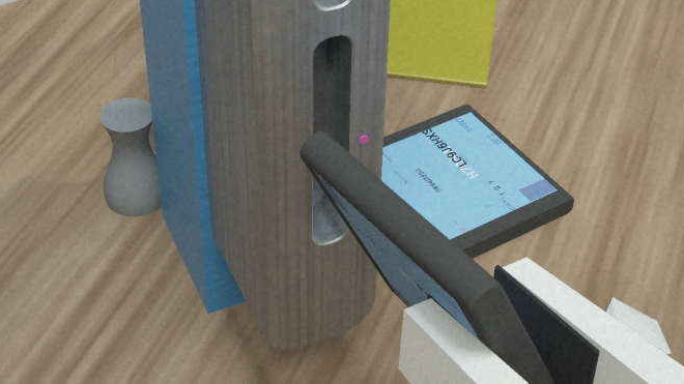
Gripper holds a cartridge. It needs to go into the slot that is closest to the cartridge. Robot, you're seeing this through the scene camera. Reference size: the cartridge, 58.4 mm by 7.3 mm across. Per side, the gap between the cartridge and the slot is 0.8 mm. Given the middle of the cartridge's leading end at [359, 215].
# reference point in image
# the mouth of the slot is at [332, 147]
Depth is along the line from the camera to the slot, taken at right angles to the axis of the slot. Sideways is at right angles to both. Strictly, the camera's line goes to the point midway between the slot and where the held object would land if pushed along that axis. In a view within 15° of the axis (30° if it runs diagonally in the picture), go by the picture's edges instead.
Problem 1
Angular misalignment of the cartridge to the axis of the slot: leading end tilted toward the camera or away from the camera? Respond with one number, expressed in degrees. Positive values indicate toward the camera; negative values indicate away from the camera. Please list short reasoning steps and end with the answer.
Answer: If it were straight, the cartridge would be seen about 50° from end-on
It's seen about 50° from end-on
Its tail end leans 50 - 50 = 0°
Answer: 0
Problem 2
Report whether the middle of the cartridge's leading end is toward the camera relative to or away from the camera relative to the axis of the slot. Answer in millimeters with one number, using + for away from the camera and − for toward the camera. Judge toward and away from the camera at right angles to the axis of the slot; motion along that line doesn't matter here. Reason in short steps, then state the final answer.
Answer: Leading end at [359, 215], slot at [332, 147]
Gap along the axis ≈ 15.5 mm
Pushed straight in, it lands at [331, 172]
Its miss has a component of 20.3 px away from the camera
Scale that way ≈ 3.04 px/mm
Offset = 20.3 / 3.04 = 6.7 mm
Answer: 6.7
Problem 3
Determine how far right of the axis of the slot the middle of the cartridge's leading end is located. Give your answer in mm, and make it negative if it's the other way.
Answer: -3.2
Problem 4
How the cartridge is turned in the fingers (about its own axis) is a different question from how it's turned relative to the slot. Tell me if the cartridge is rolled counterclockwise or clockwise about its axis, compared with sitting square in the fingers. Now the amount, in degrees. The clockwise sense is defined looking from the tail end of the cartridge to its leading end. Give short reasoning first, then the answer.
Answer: Across its leading end, its midline runs from [349, 225] to [369, 206]
Square in the fingers, that would run from [348, 220] to [371, 211]
So it's rolled about 30° counterclockwise
Answer: 30° counterclockwise
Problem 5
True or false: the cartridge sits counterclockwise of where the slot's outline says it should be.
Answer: True.
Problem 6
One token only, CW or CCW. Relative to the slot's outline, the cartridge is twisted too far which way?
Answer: CCW
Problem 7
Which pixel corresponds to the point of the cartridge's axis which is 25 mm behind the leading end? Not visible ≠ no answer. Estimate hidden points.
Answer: [428, 279]
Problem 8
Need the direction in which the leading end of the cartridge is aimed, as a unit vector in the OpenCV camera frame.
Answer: [-0.57, -0.45, 0.69]
